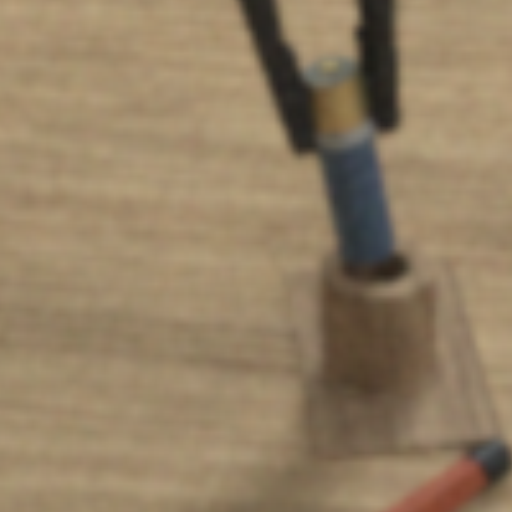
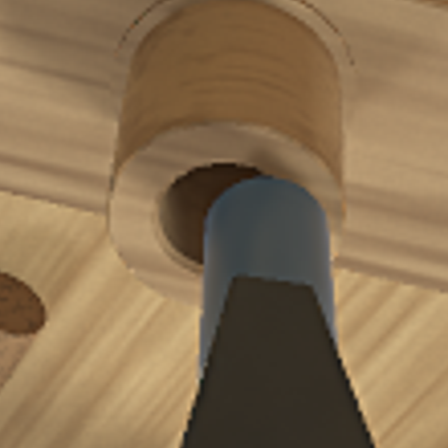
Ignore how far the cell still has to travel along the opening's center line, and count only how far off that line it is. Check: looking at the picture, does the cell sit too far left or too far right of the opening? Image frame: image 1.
Too far left

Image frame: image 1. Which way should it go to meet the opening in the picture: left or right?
Right

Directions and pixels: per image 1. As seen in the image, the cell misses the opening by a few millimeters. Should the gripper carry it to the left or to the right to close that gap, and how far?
To the right, 2.3 mm

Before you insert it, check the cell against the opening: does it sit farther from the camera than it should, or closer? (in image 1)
Farther

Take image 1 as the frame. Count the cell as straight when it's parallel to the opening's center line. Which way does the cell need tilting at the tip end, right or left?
Left

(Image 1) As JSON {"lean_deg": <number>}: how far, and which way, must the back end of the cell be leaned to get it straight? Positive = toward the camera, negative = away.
{"lean_deg": -2}

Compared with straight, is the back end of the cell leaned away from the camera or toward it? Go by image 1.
Toward the camera
